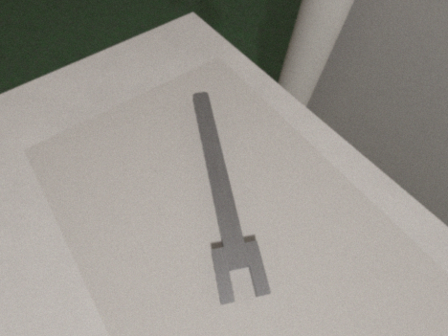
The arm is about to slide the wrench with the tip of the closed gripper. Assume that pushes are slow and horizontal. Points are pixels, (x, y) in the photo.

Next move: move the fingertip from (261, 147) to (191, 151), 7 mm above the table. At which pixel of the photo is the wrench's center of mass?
(220, 187)

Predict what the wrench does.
It slides, and turns counterclockwise by about 20° (seen from above).
